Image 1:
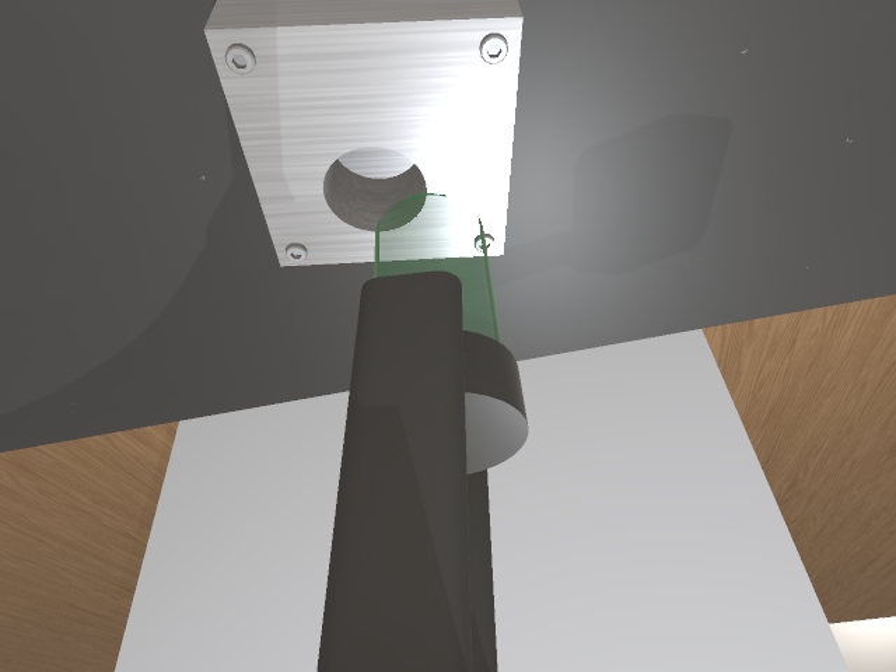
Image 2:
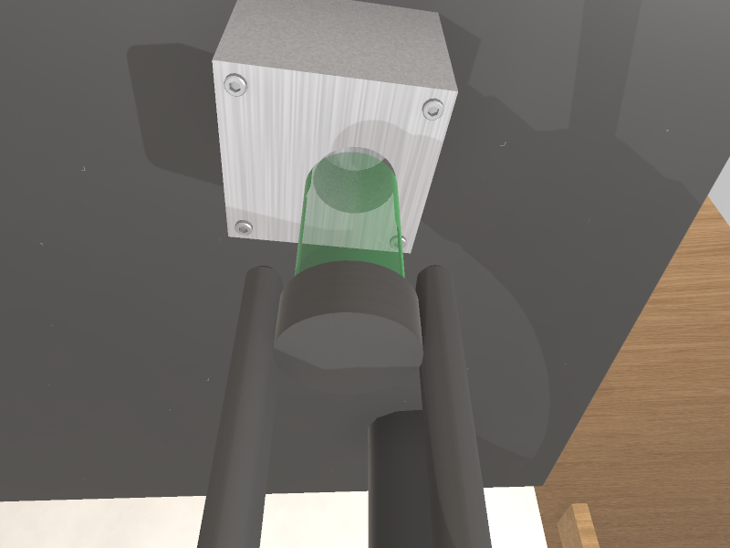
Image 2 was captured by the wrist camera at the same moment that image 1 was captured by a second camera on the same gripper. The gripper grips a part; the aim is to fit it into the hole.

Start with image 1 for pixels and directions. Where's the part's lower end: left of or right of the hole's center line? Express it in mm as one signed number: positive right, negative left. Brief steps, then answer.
Leading end at (429, 234), hole at (375, 192)
Gap along the axis ≈ 19.0 mm
Pushed straight in, it lands at (426, 182)
Its miss has a component of 51.1 px right
Scale that way ≈ 4.12 px/mm
Offset = 51.1 / 4.12 = 12.4 mm
Final answer: 12.4
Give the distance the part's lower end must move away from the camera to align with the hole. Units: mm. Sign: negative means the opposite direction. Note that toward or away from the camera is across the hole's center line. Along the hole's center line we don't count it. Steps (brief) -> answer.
Image 1: leading end at (429, 234), hole at (375, 192)
Image 2: leading end at (351, 188), hole at (354, 182)
Let g be the gap along the axis, d the offset away from image 1's camera, and s the offset to the right in image 1
s ≈ 12.4 mm
In image 1 it looks 8.5 mm out along the axis: 0.61 g + 0.79 d - 0.05 s = 8.5
In image 2 it looks -0.8 mm across the axis (right is positive): 0.99 d + 0.17 s = -0.8
Solving: g = 18.8 mm, d = -2.9 mm
Final answer: 2.9
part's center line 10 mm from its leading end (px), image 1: (431, 266)
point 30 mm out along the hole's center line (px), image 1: (373, 280)
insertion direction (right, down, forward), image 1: [-0.06, -0.78, 0.63]
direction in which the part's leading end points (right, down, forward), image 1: [-0.06, -0.78, 0.63]
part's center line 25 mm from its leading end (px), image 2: (350, 258)
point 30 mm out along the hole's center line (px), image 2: (353, 253)
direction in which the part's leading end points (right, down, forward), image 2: [-0.01, -0.75, 0.66]
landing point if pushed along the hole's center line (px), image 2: (352, 146)
